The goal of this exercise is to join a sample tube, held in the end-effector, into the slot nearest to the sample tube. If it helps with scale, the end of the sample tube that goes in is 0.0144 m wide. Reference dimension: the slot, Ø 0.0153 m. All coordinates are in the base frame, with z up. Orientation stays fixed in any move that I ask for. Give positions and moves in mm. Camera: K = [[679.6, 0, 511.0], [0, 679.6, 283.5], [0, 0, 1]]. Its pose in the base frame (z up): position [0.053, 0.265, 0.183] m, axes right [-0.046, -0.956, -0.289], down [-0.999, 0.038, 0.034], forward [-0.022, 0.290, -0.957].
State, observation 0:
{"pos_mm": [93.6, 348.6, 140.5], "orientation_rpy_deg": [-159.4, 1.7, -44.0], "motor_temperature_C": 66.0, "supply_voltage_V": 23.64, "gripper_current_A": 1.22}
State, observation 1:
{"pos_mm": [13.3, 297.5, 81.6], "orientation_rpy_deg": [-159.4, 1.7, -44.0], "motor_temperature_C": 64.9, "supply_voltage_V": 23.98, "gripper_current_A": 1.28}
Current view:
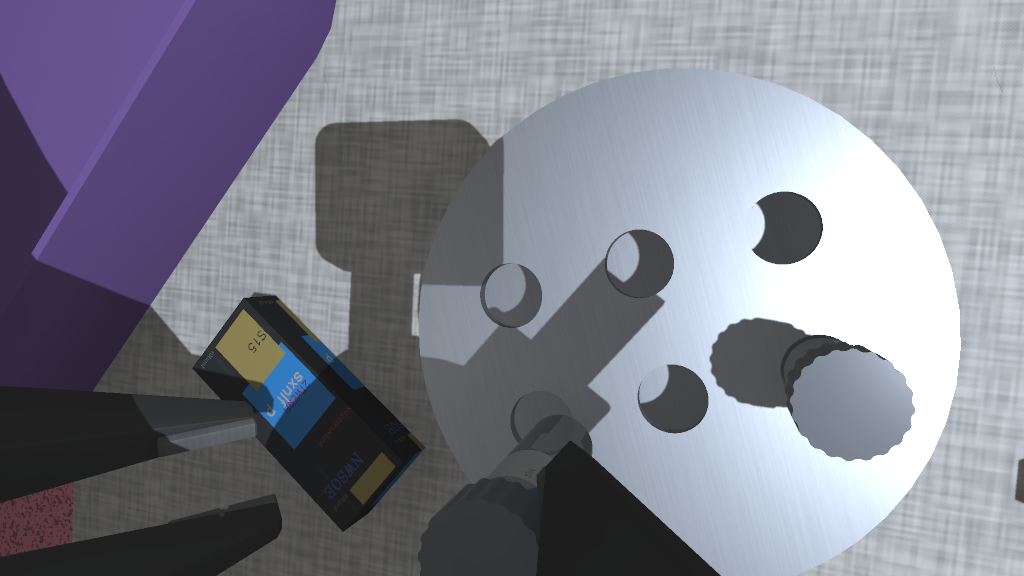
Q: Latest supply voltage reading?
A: 23.98 V
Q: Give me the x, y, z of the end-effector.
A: [13.3, 297.5, 81.6]
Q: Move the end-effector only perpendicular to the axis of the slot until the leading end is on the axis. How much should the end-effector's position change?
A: [3.4, 5.9, 0.0]
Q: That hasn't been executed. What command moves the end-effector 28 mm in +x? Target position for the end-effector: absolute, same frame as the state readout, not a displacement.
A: [41.3, 297.5, 81.6]
